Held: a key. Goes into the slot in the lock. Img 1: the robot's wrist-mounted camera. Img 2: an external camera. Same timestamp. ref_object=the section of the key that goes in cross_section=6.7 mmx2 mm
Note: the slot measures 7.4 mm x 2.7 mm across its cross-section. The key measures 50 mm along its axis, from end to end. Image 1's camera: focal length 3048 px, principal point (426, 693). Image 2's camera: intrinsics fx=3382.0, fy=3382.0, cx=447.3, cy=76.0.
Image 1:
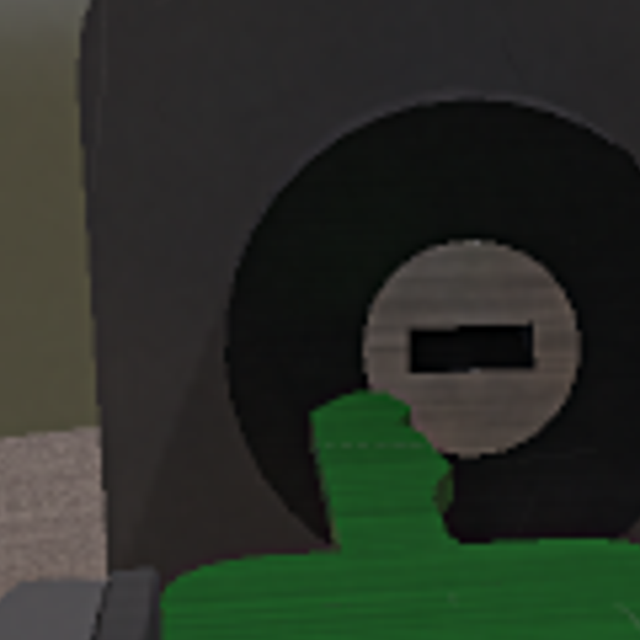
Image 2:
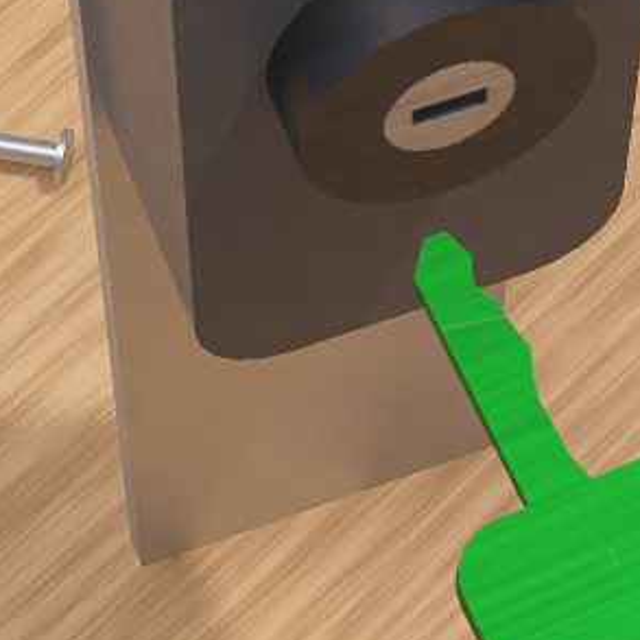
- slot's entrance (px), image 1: (471, 349)
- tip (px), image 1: (368, 409)
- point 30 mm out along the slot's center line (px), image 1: (497, 443)
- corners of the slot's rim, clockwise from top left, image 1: (407, 328), (533, 323), (534, 369), (409, 374)
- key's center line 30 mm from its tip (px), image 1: (423, 607)
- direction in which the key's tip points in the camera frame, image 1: [-0.10, -0.39, 0.92]
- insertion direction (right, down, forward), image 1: [-0.03, -0.26, 0.96]
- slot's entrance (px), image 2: (449, 106)
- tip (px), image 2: (433, 239)
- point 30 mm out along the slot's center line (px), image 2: (579, 379)
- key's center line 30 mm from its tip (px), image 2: (584, 536)
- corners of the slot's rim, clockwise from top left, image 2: (411, 110), (488, 85), (487, 102), (411, 126)
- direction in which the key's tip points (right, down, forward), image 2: [-0.43, -0.82, 0.38]
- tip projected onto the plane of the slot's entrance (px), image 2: (385, 134)
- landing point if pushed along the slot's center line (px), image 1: (366, 374)

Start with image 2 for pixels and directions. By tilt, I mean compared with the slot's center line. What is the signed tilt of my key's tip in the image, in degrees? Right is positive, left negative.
-2°

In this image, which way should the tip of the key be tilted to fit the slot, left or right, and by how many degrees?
Right, 2 degrees

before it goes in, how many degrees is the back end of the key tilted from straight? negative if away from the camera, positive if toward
-9°

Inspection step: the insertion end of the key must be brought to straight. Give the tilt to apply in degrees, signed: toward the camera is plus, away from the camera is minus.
-9°

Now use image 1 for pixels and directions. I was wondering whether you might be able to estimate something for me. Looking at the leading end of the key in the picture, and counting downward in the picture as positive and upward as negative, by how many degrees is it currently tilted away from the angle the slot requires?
-8°

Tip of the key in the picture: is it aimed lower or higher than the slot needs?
higher
